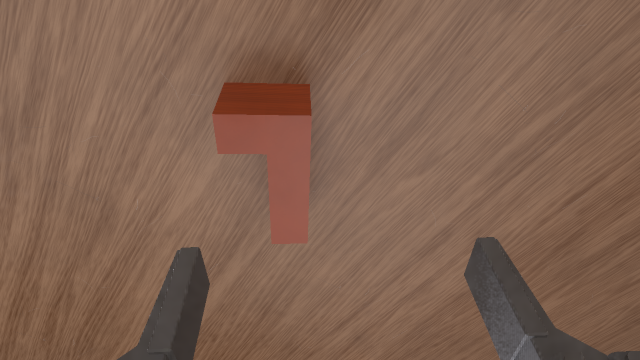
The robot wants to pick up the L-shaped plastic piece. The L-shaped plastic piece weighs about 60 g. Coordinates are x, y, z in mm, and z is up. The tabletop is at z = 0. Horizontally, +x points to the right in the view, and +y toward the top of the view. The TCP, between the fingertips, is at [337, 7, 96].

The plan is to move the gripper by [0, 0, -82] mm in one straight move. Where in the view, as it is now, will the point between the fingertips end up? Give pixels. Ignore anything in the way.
[325, 134]

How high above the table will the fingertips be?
14 mm

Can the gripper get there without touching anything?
No.
